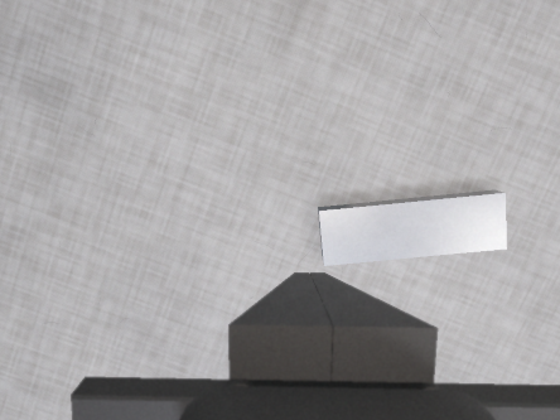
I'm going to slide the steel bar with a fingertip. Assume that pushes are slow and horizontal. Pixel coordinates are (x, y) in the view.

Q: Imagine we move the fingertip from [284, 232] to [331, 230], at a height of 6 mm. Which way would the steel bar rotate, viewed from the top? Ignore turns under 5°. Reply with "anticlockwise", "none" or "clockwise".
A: none

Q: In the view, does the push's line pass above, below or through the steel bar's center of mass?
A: Through it

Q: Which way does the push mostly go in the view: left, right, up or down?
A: right
